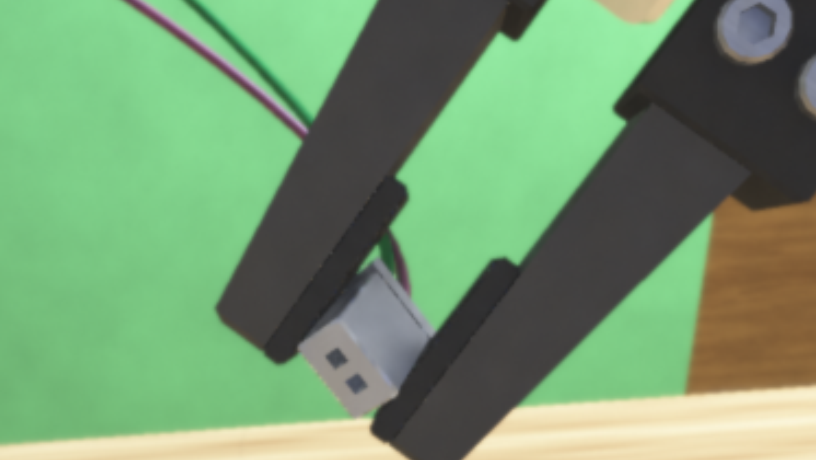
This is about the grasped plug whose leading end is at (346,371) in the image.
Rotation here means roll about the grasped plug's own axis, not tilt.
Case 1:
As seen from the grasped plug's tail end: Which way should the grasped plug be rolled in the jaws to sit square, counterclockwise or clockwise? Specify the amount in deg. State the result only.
clockwise, 17.8°
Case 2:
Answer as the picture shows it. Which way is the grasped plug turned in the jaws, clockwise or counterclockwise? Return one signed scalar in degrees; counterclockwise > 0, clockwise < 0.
-17.8
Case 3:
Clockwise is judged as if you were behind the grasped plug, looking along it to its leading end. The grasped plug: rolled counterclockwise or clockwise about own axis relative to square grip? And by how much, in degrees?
counterclockwise, 17.8°
